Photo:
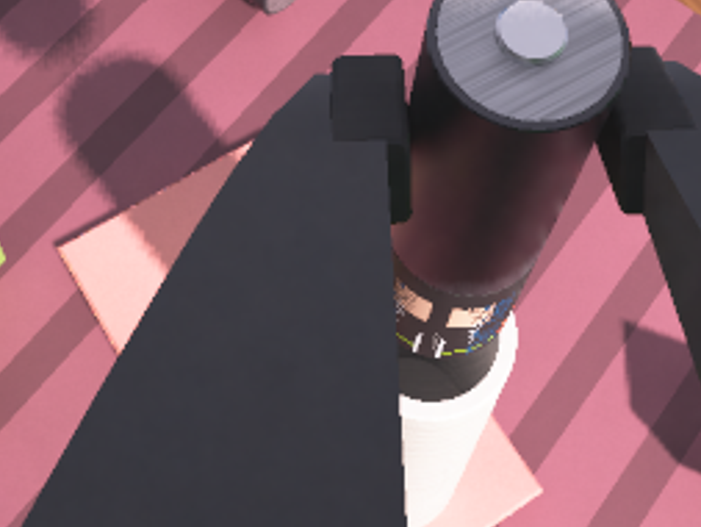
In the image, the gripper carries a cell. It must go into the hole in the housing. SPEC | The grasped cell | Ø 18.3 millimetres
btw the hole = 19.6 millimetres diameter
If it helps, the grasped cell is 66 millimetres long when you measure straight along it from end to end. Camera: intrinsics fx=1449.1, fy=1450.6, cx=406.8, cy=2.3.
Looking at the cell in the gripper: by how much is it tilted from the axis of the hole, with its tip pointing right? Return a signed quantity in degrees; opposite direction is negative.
-1.3
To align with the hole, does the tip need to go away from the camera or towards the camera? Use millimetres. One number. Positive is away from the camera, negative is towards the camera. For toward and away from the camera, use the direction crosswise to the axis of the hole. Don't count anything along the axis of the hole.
+1.5
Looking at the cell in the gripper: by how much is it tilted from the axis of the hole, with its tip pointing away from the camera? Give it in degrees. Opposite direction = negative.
-0.1
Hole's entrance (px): (430, 331)
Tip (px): (441, 288)
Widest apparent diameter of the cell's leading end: 145 px
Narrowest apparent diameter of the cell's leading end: 137 px
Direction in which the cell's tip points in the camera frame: [-0.10, 0.51, 0.86]
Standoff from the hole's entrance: 21.5 mm
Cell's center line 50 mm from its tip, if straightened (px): (491, 109)
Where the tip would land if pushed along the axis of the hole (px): (425, 341)
